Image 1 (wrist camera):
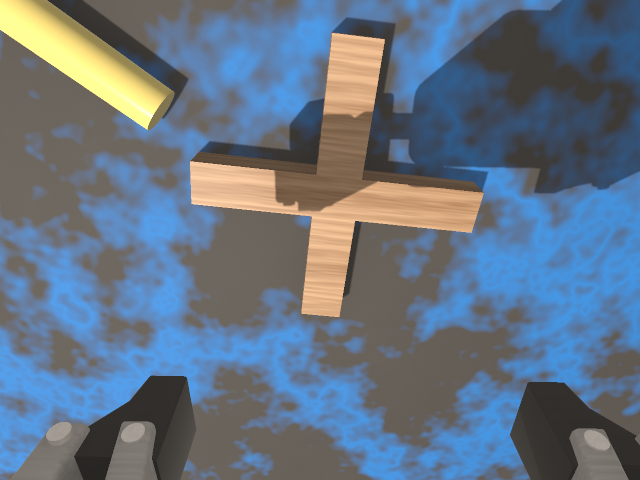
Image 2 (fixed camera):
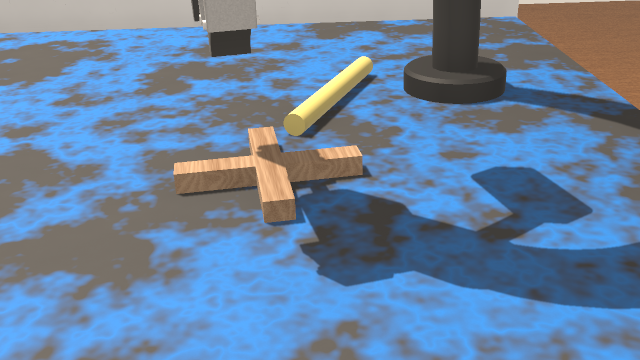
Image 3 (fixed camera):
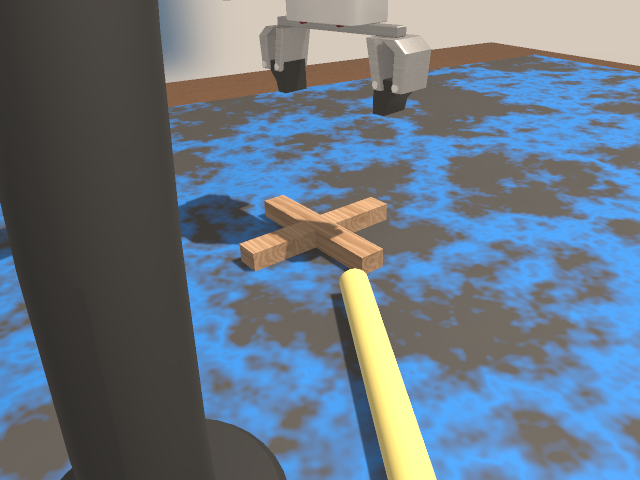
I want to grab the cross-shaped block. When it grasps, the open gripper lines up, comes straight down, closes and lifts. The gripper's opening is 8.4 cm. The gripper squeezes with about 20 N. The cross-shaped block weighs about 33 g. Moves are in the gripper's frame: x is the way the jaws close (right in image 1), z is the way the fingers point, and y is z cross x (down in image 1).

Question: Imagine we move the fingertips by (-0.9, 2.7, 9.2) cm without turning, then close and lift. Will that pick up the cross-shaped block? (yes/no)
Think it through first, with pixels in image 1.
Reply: Open fingertips: (233, 289) and (406, 292)
Their height above the table: 0.6 cm
Way in: clear.
The fingers overlap it by 0.8 cm from their tips.
Width at the pads: 2.0 cm
Once gripped, the pads press on it head-on.
Weight: about 33 g
Center of mass: (335, 192), 5.2 cm horizontally from the middle of where it's gripped
The pads can hold that.
Answer: yes

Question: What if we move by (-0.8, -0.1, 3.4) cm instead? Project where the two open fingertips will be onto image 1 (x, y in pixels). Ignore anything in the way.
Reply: (195, 316) and (450, 320)

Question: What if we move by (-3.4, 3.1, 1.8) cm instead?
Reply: (117, 423) and (371, 427)
